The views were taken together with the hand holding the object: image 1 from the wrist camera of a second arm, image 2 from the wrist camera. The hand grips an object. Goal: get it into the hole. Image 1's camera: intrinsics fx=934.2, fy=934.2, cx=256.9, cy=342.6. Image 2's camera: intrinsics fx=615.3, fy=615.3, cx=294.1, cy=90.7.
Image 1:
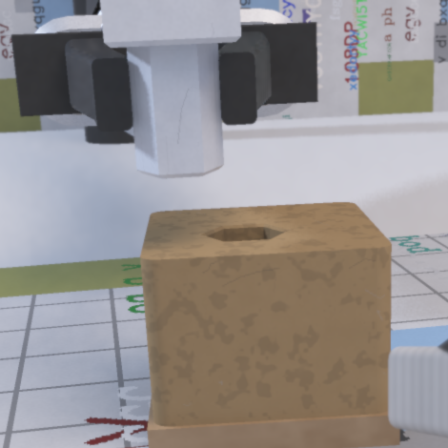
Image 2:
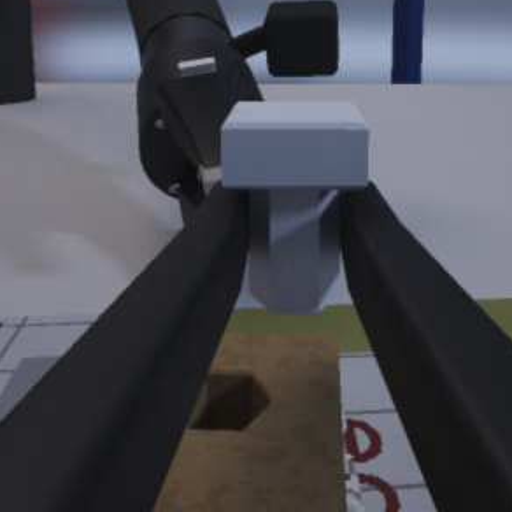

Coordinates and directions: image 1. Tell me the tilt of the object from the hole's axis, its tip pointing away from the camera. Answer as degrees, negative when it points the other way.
2
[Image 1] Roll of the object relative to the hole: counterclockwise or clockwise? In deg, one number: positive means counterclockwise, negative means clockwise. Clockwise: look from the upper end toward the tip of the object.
2
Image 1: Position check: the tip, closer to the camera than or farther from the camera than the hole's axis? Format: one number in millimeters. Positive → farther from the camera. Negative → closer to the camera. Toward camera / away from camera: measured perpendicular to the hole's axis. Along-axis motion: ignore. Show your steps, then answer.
Image 1: tip at (180, 171), hole at (245, 232)
Image 2: tip at (294, 297), hole at (222, 397)
Let g be the gap along the axis, d the offset away from image 1's camera, and s the offset to the right in image 1
s ≈ -12.8 mm
In image 1 it looks 12.8 mm out along the axis: 0.98 g + 0.21 d + 0.01 s = 12.8
In image 2 it looks 16.4 mm out along the axis: 0.81 g - 0.58 d + 0.1 s = 16.4
Solving: g = 15.2 mm, d = -9.3 mm
Final answer: -9.3
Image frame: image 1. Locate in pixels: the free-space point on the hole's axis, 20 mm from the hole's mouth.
(241, 138)
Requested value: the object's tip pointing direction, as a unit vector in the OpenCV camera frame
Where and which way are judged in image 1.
[0.04, 0.93, 0.36]
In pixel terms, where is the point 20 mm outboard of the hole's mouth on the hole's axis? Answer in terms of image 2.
(220, 297)
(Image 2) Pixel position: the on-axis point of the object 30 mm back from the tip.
(294, 146)
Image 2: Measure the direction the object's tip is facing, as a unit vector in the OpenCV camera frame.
[0.00, 0.99, 0.14]
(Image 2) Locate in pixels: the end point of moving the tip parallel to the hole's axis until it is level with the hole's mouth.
(294, 368)
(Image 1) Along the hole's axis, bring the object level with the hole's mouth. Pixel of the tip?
(185, 244)
